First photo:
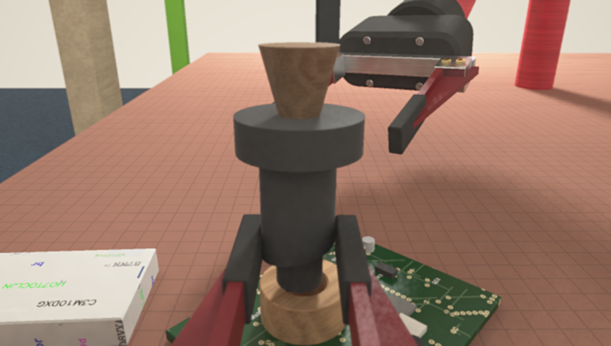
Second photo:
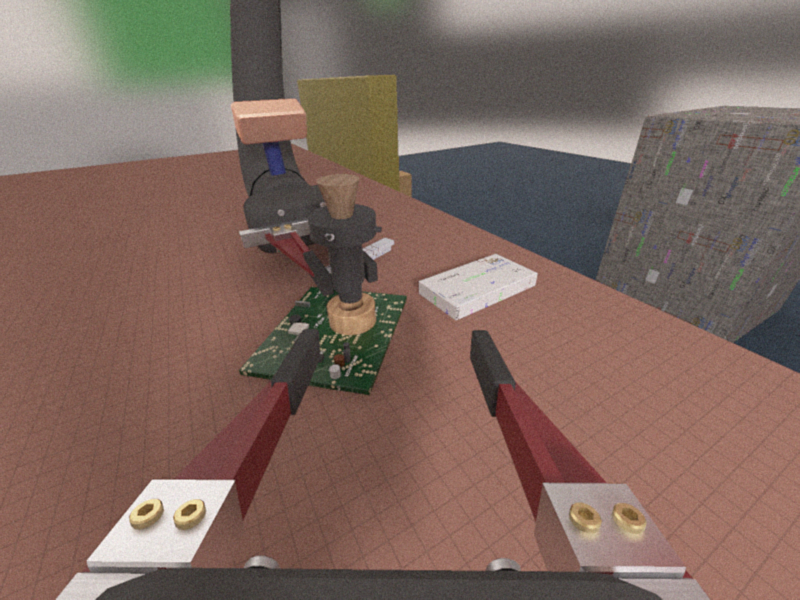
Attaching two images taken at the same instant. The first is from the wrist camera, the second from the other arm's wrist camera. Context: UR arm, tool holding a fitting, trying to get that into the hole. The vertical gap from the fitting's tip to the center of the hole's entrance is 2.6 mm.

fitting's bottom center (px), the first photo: (299, 280)
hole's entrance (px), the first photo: (304, 280)
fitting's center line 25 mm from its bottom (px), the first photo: (299, 211)
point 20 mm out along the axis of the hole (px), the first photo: (304, 229)
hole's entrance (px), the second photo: (350, 303)
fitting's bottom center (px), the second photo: (350, 297)
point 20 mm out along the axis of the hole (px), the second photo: (347, 276)
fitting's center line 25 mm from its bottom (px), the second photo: (347, 263)
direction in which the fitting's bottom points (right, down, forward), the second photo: [0.01, 0.83, 0.56]
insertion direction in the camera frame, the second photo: [0.03, 0.85, 0.53]
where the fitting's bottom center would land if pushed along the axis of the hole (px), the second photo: (351, 300)
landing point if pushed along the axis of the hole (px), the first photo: (299, 286)
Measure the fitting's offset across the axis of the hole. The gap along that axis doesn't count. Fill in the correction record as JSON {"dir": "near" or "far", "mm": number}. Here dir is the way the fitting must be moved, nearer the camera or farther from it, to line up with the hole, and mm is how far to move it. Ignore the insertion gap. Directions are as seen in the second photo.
{"dir": "near", "mm": 4}
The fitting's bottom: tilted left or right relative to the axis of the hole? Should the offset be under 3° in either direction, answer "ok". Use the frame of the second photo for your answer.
ok
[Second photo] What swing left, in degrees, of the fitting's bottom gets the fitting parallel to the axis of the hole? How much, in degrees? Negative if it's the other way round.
-1
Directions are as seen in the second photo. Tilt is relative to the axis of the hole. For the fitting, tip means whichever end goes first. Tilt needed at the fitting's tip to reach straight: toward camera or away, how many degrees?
Toward, 2°
